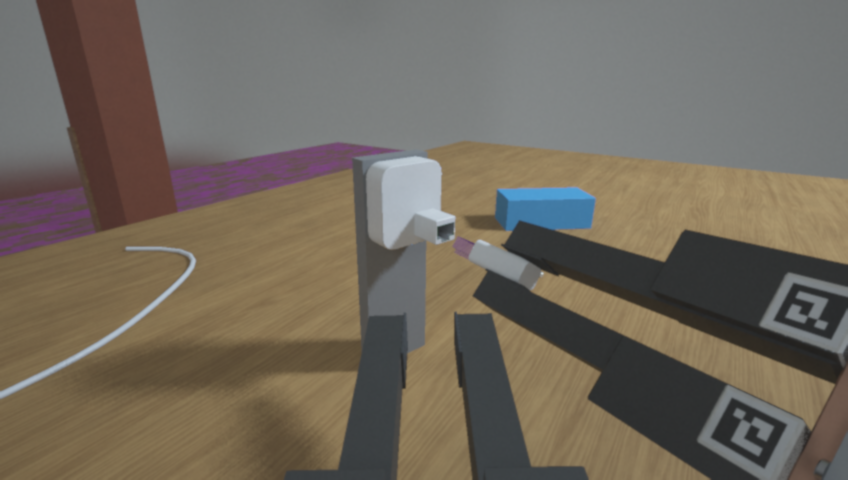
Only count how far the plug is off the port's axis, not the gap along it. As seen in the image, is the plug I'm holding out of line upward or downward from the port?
downward

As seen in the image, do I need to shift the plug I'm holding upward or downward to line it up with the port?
upward

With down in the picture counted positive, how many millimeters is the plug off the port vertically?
4.0 mm

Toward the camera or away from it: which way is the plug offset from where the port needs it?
Away

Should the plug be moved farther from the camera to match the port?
No

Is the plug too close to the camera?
No.

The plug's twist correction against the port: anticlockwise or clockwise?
The twist correction is anticlockwise.

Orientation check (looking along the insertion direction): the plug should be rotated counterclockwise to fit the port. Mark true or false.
True

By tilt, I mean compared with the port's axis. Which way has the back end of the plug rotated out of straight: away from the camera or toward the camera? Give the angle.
Toward the camera, 3°

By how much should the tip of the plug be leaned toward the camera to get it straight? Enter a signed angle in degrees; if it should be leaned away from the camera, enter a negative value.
3°
